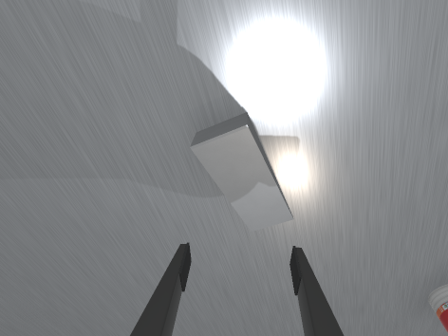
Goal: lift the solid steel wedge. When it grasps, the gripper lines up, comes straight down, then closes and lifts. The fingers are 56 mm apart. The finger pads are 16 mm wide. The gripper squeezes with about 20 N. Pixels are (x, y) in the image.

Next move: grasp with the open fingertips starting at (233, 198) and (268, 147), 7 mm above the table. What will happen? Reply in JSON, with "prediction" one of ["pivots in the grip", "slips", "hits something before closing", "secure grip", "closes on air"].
{"prediction": "hits something before closing"}
